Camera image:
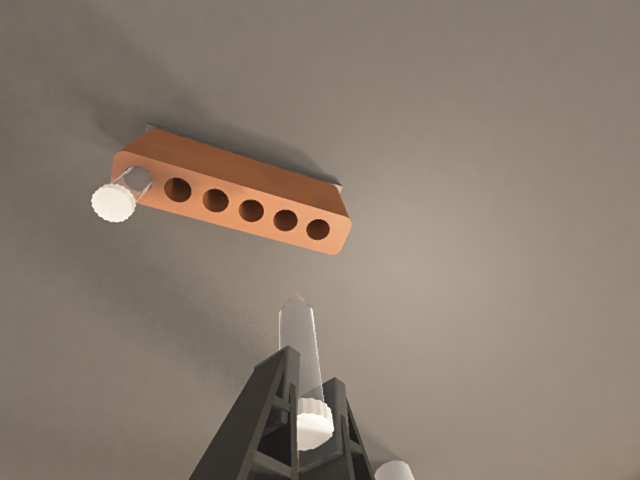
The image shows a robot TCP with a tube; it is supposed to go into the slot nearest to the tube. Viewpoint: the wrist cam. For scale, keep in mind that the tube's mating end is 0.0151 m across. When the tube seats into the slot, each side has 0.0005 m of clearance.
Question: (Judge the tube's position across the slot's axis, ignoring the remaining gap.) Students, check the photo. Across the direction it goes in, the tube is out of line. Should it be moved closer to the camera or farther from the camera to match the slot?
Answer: Closer

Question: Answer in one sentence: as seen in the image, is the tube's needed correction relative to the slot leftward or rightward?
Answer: Its needed correction is leftward.

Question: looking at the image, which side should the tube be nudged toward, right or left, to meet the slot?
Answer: left

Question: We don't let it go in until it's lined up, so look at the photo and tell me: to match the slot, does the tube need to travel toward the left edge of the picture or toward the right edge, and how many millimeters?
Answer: Toward the left edge, 3 mm
